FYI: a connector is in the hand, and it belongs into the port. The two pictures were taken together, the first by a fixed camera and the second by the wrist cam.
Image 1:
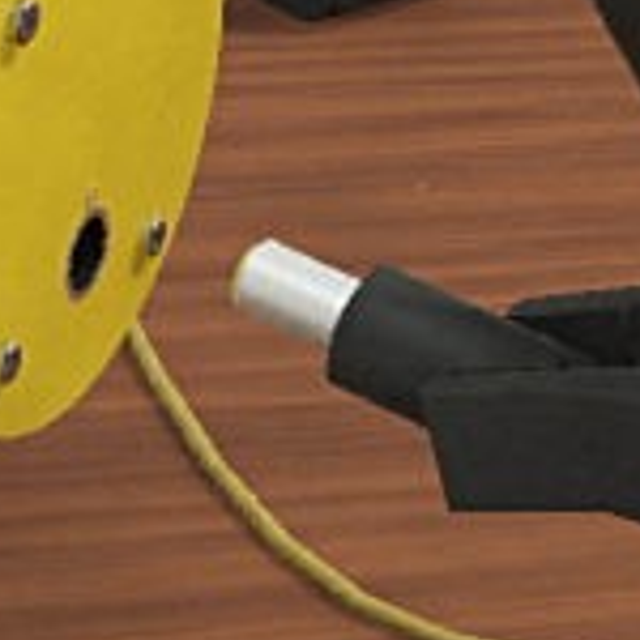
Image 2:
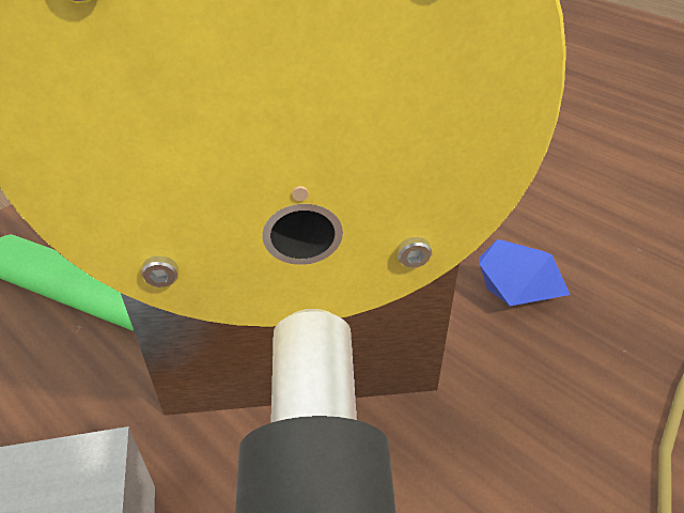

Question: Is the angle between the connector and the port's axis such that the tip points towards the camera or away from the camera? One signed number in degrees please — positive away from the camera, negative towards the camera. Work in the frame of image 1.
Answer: -1
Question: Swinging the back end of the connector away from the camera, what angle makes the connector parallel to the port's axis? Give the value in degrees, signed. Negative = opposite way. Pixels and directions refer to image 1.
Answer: -1
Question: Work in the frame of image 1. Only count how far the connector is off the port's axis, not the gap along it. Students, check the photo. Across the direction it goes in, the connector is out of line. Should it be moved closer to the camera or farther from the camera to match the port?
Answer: Farther
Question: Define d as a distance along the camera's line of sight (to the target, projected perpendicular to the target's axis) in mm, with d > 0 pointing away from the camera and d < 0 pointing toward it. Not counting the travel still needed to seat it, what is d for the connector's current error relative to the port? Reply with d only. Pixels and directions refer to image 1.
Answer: -1.8
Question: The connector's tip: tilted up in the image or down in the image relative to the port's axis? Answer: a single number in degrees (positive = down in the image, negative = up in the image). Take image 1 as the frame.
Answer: -8
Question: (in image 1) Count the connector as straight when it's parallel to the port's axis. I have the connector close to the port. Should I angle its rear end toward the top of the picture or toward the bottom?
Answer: Top
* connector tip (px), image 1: [245, 271]
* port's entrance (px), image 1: [87, 254]
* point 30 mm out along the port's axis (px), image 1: [337, 330]
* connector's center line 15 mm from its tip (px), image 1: [367, 328]
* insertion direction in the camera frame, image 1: [-0.91, -0.32, 0.27]
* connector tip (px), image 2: [312, 324]
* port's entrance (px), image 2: [302, 235]
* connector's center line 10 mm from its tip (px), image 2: [313, 409]
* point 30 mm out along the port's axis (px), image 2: [320, 434]
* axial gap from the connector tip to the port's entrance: 18.8 mm
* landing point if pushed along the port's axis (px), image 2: [301, 214]
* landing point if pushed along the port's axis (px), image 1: [89, 224]
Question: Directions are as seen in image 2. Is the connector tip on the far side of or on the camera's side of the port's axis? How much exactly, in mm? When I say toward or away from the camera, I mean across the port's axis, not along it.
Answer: 3.6 mm to the camera's side
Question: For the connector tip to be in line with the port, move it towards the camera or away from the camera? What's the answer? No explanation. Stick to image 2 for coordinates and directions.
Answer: away
